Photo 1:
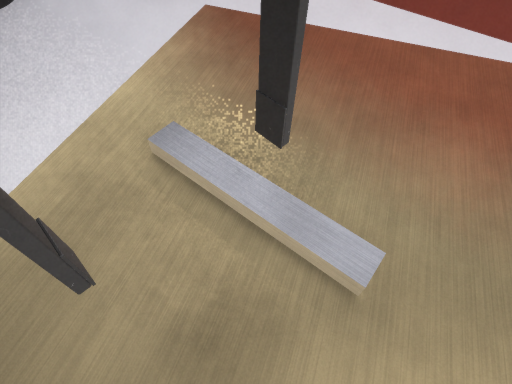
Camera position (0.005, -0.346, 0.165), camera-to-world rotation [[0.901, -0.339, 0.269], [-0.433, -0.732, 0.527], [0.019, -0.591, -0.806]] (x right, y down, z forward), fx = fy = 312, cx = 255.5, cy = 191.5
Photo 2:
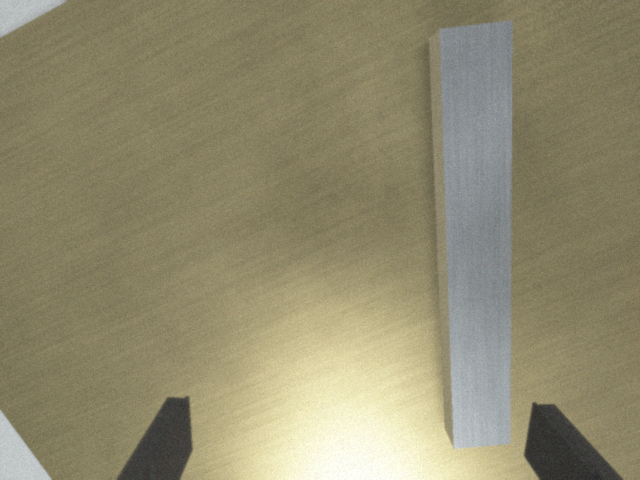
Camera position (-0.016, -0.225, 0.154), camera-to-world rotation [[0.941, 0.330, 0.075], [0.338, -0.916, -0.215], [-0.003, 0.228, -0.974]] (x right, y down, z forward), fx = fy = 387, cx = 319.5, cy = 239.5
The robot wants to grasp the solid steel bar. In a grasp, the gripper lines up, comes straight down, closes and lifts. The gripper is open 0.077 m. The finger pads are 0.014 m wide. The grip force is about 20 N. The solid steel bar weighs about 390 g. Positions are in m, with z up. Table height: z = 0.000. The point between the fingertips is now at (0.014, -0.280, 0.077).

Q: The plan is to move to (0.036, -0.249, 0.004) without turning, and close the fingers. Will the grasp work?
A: Yes

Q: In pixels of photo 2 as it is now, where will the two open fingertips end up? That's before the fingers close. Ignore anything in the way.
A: (324, 251) and (516, 254)

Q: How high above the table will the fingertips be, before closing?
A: 0.004 m

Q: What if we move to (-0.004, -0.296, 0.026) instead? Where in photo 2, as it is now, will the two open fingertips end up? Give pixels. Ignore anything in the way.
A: (178, 348) and (390, 352)

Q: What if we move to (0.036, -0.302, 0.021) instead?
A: (280, 386) and (479, 390)

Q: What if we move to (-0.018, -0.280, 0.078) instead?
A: (51, 384) and (402, 391)

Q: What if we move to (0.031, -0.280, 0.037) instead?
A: (280, 355) and (511, 360)

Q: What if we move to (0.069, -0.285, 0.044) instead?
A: (385, 416) and (621, 420)

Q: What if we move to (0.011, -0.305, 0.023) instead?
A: (213, 376) and (415, 380)

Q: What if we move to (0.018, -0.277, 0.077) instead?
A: (214, 417) and (552, 423)

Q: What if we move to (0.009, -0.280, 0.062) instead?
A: (194, 379) and (484, 384)
